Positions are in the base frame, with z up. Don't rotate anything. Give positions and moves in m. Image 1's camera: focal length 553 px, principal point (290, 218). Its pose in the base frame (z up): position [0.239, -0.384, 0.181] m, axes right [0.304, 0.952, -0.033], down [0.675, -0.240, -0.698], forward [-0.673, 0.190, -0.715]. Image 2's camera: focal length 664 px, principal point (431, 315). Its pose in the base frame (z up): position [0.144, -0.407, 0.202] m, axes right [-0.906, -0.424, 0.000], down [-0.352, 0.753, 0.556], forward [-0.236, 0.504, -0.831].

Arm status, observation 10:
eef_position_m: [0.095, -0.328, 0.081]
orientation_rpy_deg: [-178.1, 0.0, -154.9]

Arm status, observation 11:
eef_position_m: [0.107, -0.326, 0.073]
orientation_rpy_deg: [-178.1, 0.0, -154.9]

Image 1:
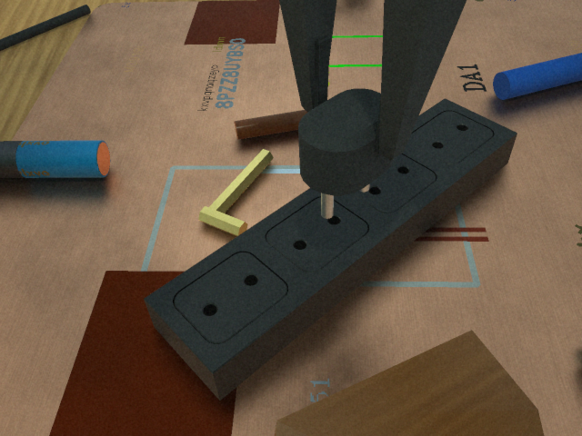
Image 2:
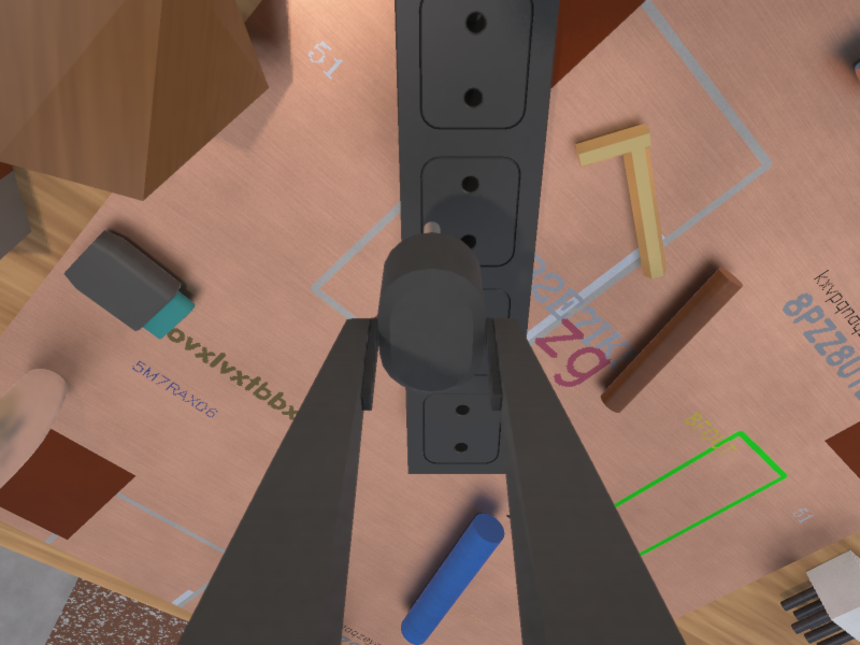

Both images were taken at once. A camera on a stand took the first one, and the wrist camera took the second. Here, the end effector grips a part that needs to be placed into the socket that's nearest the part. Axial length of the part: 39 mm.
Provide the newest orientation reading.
[-178.1, 0.0, -154.9]
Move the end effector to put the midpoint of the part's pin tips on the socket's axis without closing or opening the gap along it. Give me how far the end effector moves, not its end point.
[-0.009, -0.008, 0.000]
